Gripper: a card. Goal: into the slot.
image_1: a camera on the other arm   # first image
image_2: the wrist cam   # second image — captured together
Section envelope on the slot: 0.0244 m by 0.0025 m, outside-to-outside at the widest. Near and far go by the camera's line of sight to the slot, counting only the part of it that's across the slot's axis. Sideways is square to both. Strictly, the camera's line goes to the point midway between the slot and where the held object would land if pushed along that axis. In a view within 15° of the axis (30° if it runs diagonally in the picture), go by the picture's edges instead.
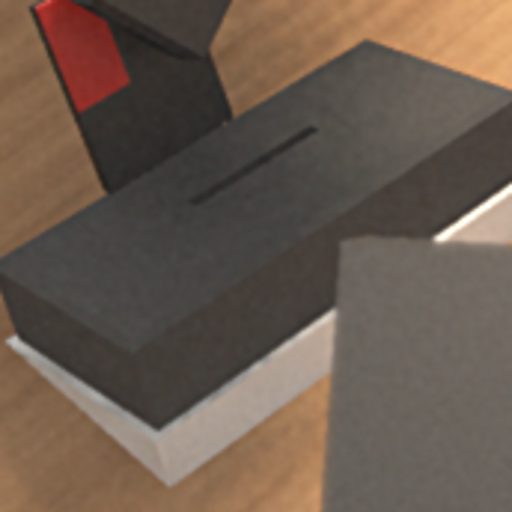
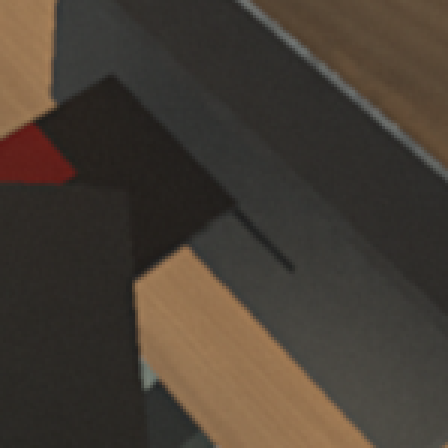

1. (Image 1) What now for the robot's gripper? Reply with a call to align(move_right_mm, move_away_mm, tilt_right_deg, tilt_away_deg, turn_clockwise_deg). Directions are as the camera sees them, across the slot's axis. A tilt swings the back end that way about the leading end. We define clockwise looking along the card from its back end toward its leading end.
align(11.8, -4.4, 4, -4, 0)
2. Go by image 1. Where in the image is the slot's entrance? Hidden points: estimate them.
[255, 164]
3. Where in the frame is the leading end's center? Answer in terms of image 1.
[170, 154]
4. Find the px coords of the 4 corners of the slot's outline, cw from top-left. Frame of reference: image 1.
[187, 201], [310, 125], [319, 129], [196, 206]
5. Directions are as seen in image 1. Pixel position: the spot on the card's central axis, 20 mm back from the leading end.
[126, 41]
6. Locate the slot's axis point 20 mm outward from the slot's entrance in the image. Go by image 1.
[222, 53]
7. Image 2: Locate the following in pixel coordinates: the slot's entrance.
[225, 202]
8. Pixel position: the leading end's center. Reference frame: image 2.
[171, 138]
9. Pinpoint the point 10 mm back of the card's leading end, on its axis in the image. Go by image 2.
[114, 175]
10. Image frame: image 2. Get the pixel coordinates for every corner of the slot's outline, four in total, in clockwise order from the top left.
[165, 134], [295, 267], [291, 274], [163, 143]
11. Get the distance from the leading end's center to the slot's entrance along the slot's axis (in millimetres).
3.8 mm
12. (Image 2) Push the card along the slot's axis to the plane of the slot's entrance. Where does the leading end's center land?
[192, 123]
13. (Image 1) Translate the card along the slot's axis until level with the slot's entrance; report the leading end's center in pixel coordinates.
[177, 174]
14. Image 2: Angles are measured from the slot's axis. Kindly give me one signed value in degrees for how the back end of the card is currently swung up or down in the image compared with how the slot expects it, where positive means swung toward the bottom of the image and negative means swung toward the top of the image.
-3°
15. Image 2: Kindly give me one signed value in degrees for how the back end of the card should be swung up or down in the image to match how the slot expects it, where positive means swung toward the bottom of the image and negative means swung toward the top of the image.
+3°
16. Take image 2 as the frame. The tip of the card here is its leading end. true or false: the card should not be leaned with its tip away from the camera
true
